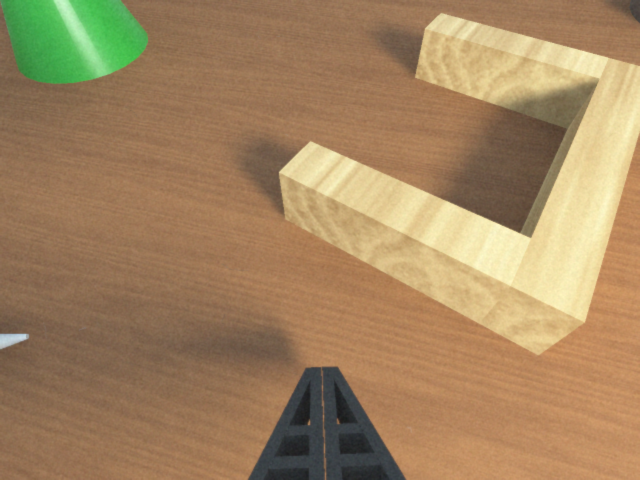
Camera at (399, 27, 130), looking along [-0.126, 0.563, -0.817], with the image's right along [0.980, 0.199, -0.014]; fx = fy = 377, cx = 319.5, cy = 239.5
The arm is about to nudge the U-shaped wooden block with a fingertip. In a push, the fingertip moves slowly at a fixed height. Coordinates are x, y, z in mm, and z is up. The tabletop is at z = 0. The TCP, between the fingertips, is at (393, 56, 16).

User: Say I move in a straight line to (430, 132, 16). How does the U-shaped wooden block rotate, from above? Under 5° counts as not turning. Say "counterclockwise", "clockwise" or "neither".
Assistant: neither
